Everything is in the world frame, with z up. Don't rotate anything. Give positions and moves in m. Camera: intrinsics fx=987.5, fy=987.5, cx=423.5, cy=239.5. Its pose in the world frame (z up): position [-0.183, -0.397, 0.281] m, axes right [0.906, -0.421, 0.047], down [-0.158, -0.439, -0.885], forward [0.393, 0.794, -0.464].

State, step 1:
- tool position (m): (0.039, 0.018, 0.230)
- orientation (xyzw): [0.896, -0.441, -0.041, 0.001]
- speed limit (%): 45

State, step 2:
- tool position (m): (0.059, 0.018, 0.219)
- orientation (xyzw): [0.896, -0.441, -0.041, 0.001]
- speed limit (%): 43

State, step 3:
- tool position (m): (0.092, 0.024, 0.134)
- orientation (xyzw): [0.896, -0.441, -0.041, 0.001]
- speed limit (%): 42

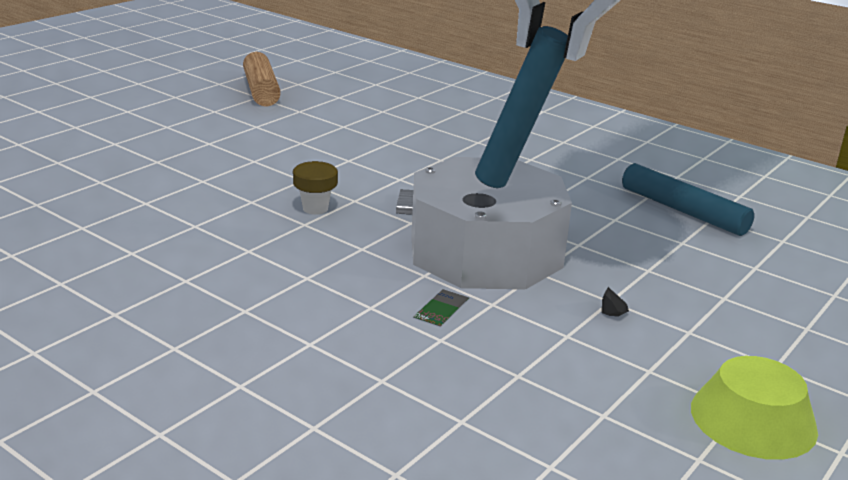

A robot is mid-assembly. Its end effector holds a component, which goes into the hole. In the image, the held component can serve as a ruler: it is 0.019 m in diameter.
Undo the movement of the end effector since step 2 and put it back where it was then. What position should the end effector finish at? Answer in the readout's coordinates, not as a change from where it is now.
(0.059, 0.018, 0.219)
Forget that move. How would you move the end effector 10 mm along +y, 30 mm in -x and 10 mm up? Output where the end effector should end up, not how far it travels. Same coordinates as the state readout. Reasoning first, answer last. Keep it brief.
Now at (0.092, 0.024, 0.134)
Move by (-0.030, 0.010, 0.010)
x: 0.092 - 0.030 = 0.062
y: 0.024 + 0.010 = 0.034
z: 0.134 + 0.010 = 0.144
So: (0.062, 0.034, 0.144)
